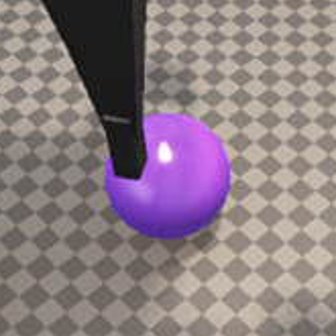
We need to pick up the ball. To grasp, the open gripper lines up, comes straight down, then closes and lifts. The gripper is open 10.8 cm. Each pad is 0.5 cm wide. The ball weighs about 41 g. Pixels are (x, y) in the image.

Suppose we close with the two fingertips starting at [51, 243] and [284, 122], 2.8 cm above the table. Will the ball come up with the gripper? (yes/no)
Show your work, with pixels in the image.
Way in: clear.
The fingers overlap it by 2.3 cm from their tips.
Width at the pads: 4.9 cm
Once gripped, the pads press on it about 15° from head-on.
Weight: about 41 g
Center of mass: [167, 176], 0.5 cm horizontally from the middle of where it's gripped
The pads can hold that.
Answer: yes
